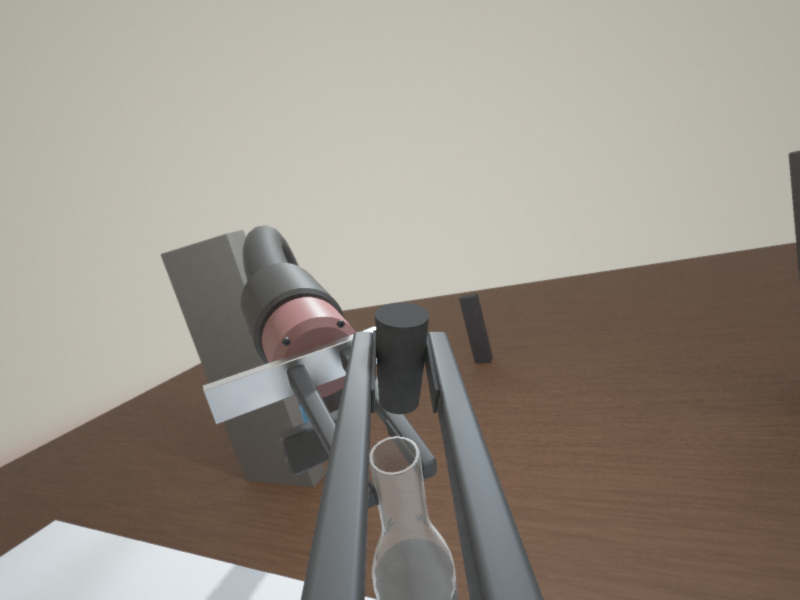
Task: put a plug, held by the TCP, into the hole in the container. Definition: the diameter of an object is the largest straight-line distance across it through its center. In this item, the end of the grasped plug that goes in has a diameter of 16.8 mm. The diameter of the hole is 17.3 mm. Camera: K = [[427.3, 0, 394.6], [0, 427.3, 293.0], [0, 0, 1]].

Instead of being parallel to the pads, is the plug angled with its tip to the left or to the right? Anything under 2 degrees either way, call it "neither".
neither
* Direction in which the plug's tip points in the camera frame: [-0.02, 0.91, 0.42]
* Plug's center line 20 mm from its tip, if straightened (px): (392,354)
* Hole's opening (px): (394,454)
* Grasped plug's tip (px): (399,400)
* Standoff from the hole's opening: 24.9 mm
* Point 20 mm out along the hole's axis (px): (387,414)
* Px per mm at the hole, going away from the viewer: 1.9
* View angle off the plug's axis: 51.2 degrees
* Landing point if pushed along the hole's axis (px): (406,451)

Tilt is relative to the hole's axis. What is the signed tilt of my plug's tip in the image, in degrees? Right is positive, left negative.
-8.3°

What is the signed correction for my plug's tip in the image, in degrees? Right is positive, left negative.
8.3°
